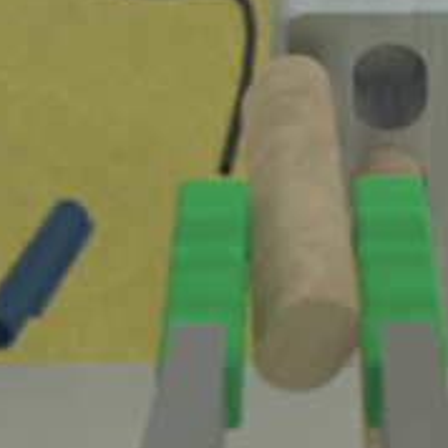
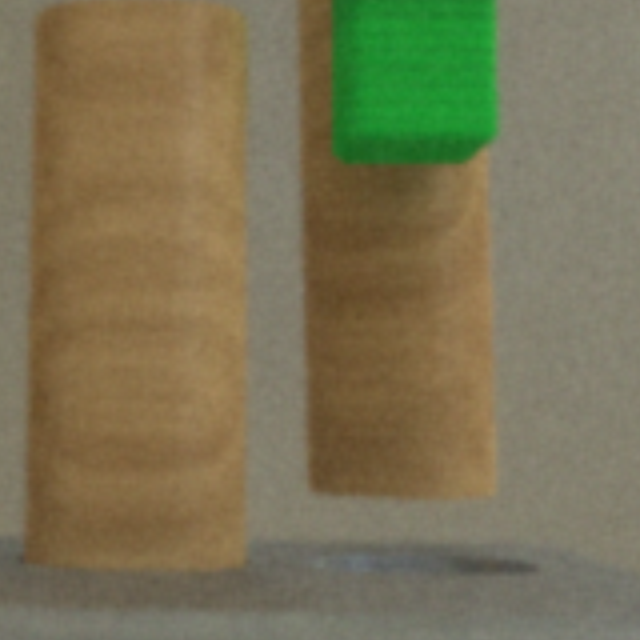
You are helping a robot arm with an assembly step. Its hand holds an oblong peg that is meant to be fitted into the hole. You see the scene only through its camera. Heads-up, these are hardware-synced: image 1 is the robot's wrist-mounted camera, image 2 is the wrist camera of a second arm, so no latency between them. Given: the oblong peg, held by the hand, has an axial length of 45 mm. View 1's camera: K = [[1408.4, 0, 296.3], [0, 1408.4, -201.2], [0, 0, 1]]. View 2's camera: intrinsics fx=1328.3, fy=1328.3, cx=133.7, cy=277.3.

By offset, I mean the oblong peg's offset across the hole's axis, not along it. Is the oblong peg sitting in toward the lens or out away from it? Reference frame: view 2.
out
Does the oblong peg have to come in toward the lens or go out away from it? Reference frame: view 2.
in
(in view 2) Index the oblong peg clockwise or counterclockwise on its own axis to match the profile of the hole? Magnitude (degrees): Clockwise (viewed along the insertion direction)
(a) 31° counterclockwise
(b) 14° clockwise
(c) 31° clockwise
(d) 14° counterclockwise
a
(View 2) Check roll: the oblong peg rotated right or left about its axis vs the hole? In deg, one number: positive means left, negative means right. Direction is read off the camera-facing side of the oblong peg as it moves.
31
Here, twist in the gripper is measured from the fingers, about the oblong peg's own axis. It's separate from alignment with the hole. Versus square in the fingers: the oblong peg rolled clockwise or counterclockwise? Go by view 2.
Clockwise
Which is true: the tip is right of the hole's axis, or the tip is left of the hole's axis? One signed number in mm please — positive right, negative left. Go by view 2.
-1
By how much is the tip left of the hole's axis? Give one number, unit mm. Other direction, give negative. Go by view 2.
1
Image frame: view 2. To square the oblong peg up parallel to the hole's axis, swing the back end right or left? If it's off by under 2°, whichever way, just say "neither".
neither
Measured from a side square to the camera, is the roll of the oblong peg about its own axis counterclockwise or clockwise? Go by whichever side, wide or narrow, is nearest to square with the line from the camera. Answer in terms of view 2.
Clockwise
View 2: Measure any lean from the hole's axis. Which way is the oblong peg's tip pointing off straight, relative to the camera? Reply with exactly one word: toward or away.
away
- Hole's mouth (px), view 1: (389, 87)
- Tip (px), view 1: (285, 95)
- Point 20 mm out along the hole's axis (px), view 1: (400, 177)
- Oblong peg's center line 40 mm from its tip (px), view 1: (305, 310)
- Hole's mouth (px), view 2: (418, 564)
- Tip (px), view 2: (400, 490)
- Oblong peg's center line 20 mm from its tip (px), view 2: (393, 212)
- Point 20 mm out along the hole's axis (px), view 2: (415, 237)
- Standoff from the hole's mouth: 4 mm
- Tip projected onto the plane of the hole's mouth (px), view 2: (400, 542)
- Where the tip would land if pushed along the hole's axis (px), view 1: (285, 80)
